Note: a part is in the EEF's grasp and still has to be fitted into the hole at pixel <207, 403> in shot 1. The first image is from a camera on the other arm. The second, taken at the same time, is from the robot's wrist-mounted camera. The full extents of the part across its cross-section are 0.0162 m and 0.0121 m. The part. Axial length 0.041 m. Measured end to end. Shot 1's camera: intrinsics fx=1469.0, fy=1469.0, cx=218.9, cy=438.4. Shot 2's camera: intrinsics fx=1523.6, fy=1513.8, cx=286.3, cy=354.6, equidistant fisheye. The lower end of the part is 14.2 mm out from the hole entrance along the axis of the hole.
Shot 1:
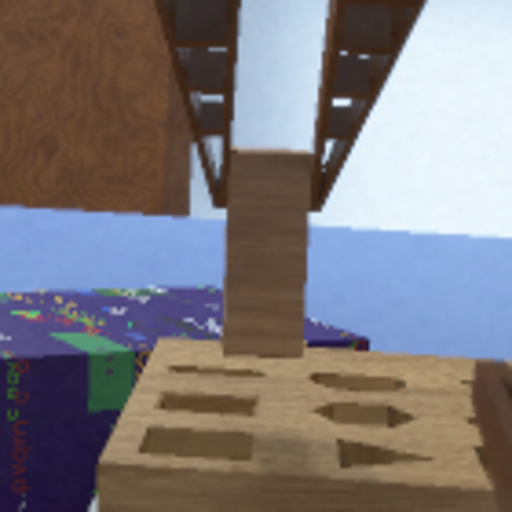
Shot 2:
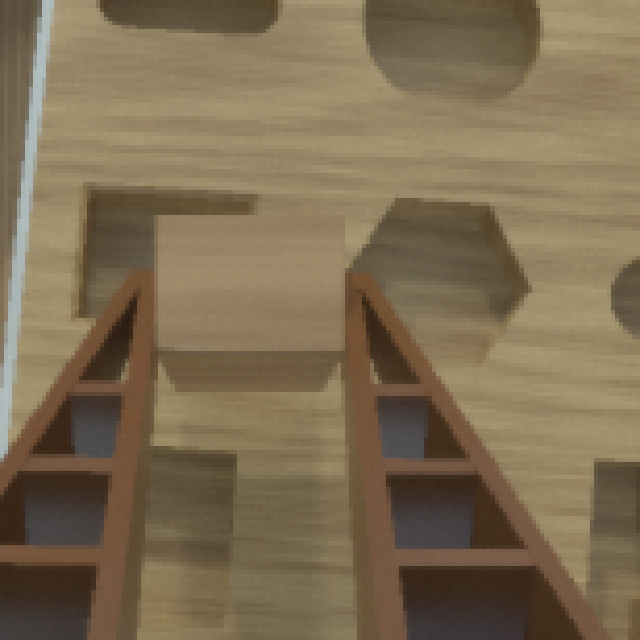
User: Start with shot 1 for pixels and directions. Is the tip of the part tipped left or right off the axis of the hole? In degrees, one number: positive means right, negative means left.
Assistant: 1.3
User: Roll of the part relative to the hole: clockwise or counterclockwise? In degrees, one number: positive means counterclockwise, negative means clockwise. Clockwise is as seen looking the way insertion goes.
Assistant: 4.0
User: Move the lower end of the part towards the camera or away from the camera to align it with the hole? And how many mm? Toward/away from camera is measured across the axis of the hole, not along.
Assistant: Away, 11.1 mm
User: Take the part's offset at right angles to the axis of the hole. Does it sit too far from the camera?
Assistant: No.
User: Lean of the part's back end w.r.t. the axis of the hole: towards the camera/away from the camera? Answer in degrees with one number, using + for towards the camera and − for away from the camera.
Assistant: 0.1
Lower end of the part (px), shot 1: [261, 351]
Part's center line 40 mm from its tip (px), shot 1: [269, 155]
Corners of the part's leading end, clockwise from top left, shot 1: [221, 345], [298, 347], [302, 359], [222, 356]
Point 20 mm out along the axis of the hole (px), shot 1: [213, 312]
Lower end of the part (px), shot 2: [249, 338]
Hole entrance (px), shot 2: [164, 258]
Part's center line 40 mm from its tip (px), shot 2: [250, 284]
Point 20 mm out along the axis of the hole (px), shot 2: [159, 228]
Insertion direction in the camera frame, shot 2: [-0.05, 0.11, 0.99]
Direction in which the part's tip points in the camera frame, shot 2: [-0.03, 0.11, 0.99]
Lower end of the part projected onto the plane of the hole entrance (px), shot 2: [246, 352]
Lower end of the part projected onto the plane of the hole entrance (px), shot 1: [256, 418]
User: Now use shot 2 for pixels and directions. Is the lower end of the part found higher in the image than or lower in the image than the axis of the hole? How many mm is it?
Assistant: Lower, 11.5 mm
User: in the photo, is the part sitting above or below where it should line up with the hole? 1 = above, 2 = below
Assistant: 2
